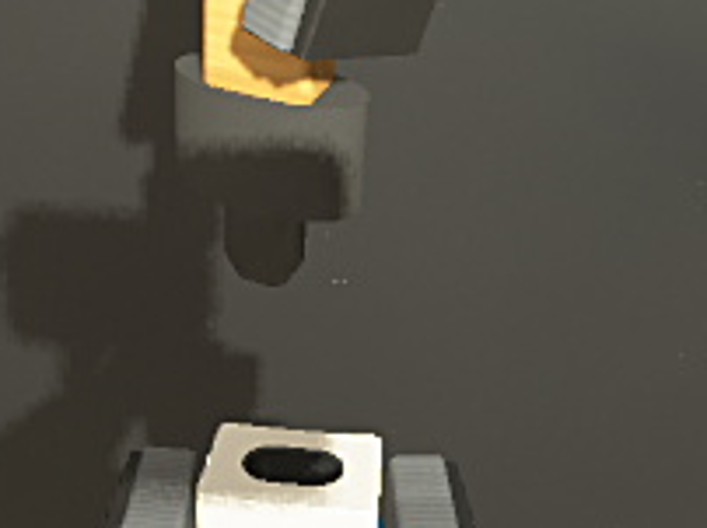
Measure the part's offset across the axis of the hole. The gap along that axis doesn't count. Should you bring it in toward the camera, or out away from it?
In toward the camera
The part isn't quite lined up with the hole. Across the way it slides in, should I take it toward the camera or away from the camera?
toward
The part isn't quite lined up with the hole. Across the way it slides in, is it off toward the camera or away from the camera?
away
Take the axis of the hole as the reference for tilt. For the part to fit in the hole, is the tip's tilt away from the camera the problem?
Yes
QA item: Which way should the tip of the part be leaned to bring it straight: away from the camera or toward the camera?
The tip should be leaned 12° toward the camera.
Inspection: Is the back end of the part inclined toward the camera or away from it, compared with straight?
The back end is inclined 12° toward the camera.
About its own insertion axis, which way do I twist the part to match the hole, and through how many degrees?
Counterclockwise, through 15 degrees.
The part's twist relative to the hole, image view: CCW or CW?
CW
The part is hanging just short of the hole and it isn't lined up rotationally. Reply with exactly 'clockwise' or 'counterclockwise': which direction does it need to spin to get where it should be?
counterclockwise
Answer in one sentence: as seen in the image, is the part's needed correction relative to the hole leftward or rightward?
Its needed correction is rightward.
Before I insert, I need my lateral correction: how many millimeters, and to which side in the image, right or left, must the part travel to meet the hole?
5.2 mm, right
